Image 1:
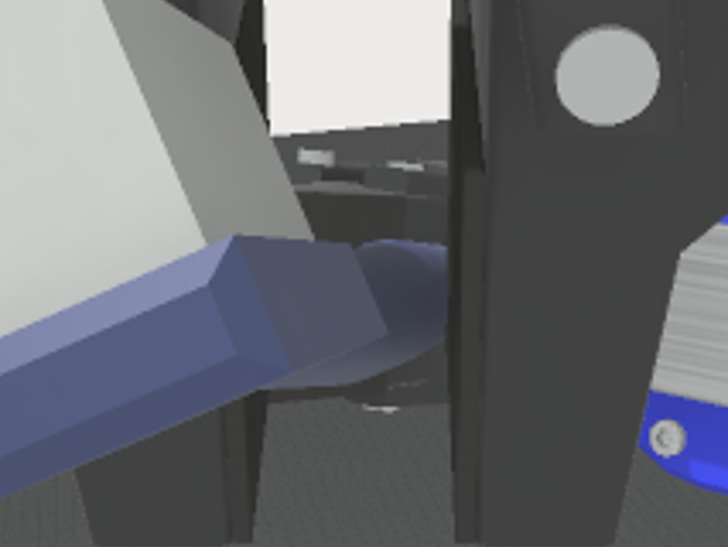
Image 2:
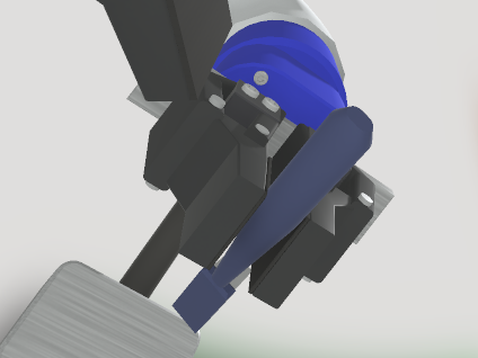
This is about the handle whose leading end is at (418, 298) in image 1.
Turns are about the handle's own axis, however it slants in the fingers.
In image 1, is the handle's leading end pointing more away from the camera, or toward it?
Away

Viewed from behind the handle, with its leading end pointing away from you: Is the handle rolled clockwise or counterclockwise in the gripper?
Counterclockwise

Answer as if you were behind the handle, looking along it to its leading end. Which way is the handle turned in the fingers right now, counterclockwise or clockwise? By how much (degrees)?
Counterclockwise, 23°

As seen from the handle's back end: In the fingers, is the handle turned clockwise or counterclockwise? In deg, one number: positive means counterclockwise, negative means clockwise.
+23
